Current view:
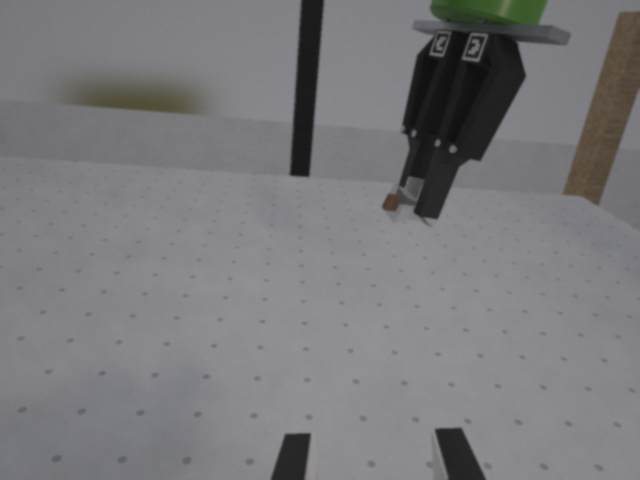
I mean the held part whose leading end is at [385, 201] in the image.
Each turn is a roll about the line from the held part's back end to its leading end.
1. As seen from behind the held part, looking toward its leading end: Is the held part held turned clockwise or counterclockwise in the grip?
counterclockwise
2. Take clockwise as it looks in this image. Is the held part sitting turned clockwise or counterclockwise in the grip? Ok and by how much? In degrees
clockwise, 13.8 deg
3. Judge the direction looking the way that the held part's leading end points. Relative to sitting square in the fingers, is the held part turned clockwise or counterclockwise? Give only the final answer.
counterclockwise
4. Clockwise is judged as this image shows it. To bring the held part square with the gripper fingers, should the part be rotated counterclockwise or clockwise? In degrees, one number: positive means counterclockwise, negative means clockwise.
13.8
